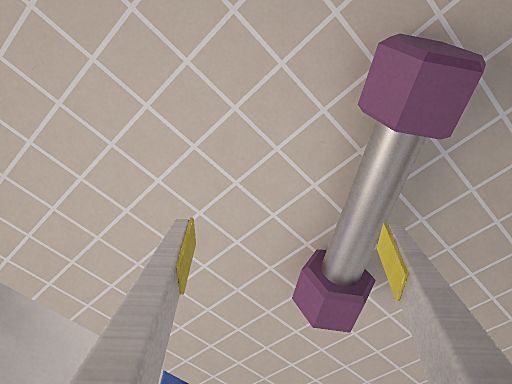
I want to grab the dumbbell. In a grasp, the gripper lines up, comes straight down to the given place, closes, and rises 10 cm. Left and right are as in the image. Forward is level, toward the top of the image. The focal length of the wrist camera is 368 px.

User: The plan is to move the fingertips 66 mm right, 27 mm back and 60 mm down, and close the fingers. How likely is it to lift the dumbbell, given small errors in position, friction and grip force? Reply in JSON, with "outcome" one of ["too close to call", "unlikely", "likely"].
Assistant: {"outcome": "likely"}

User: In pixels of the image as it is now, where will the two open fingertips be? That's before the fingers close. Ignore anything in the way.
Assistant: (336, 201) and (464, 204)

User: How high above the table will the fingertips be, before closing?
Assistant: 14 mm

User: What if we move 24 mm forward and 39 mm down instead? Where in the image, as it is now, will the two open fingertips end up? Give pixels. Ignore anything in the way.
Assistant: (204, 131) and (367, 134)

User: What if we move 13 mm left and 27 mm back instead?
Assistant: (169, 278) and (335, 283)

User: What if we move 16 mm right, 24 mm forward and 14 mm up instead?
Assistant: (230, 199) and (456, 205)
